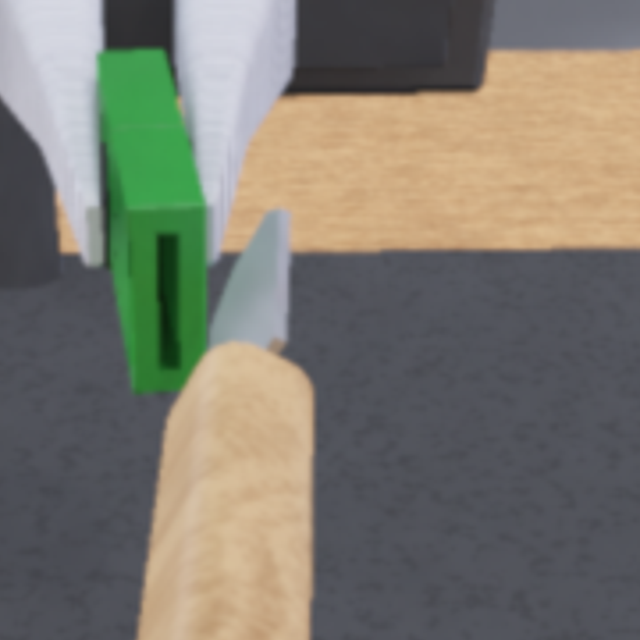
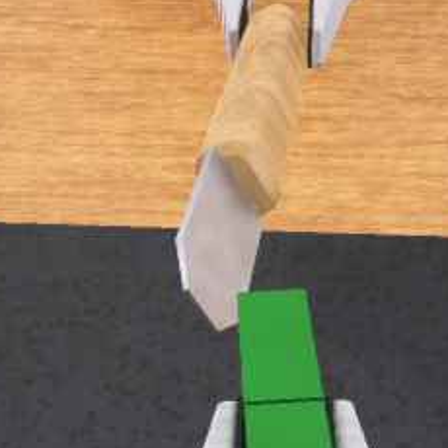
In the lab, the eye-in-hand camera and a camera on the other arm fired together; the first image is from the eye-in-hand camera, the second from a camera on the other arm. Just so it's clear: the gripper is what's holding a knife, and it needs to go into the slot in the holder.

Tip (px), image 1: (251, 242)
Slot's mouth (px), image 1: (168, 304)
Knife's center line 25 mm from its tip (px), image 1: (244, 339)
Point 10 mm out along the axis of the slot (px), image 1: (176, 341)
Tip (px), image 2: (201, 311)
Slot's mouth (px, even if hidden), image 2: (272, 357)
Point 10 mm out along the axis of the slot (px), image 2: (268, 319)
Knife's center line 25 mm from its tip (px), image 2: (225, 227)
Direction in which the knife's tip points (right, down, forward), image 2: [-0.11, 0.69, -0.72]
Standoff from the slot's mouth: 1.8 mm
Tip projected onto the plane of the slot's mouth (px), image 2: (201, 318)
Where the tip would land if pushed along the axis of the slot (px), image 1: (249, 236)
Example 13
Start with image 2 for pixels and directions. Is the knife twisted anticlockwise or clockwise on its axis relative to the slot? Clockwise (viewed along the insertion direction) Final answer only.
Clockwise
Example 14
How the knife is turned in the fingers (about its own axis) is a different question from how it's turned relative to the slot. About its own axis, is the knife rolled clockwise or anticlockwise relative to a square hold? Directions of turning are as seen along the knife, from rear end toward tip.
Clockwise
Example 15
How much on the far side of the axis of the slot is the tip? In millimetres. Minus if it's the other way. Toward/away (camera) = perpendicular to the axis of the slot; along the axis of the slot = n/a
-9.1
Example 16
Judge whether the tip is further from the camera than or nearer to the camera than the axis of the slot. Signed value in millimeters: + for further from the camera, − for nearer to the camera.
-9.1
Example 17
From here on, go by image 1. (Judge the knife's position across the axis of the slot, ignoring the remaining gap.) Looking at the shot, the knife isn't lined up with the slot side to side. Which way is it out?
Right
